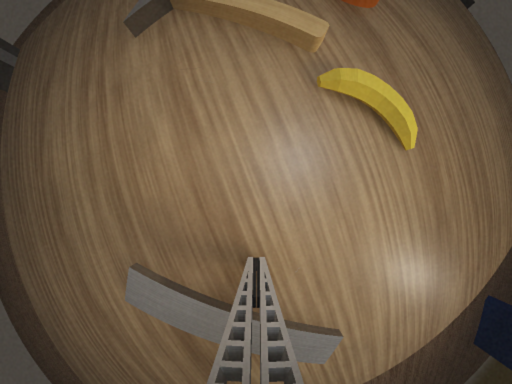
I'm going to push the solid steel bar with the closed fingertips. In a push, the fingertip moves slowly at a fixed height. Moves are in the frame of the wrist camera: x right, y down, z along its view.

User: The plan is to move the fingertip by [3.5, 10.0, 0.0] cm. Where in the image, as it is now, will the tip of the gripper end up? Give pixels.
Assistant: [292, 353]

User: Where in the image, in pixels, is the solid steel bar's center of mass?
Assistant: [232, 327]

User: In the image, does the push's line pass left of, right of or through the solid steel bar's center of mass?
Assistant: Right of it

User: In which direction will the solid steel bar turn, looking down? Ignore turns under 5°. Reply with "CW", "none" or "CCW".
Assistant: CW
